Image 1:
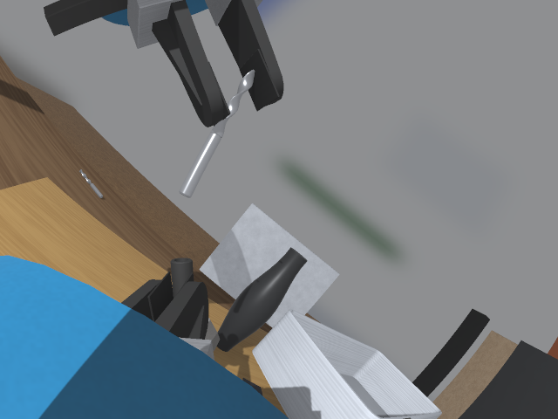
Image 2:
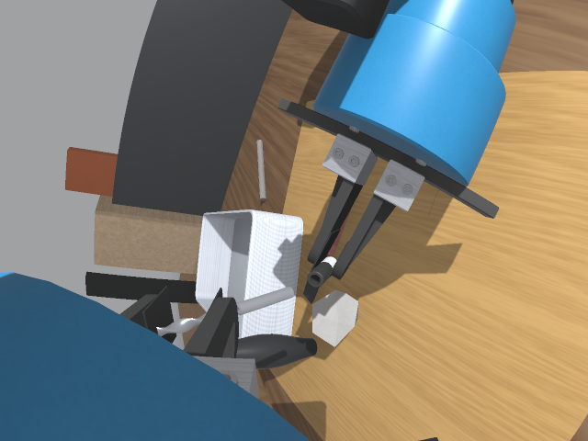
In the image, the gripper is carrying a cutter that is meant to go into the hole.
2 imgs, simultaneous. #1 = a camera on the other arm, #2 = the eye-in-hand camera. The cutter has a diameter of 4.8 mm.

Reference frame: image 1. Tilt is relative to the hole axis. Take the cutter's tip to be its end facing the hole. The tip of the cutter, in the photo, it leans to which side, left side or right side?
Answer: left
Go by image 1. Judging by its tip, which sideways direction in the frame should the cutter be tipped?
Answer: Right
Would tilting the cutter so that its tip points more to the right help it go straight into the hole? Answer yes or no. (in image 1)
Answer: yes
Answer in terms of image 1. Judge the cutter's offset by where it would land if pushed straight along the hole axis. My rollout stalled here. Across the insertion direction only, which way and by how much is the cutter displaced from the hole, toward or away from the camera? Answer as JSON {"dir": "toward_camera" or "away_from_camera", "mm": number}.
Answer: {"dir": "toward_camera", "mm": 3.5}
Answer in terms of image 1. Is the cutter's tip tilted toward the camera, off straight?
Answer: Yes.
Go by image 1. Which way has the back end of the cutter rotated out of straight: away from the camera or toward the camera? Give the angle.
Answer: Away from the camera, 4°
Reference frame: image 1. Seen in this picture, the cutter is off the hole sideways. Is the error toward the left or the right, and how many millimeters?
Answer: Toward the right, 1.8 mm
